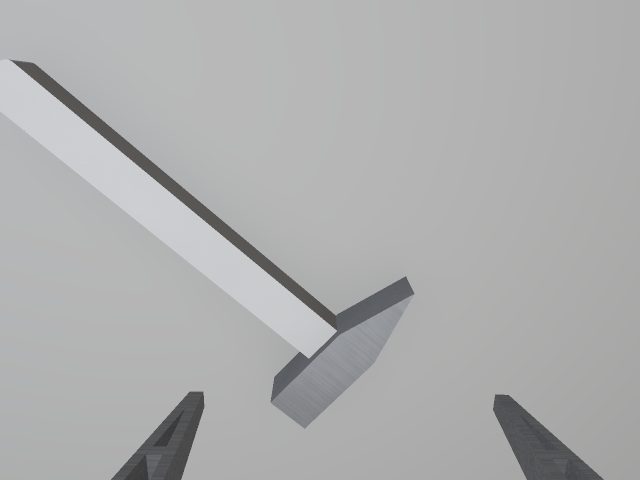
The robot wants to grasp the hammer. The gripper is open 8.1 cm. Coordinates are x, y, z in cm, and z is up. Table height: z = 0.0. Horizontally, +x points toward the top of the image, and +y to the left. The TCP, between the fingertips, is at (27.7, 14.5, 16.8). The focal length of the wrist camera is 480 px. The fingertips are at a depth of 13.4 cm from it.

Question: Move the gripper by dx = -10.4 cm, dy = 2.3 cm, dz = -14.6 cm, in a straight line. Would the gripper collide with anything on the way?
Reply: No.
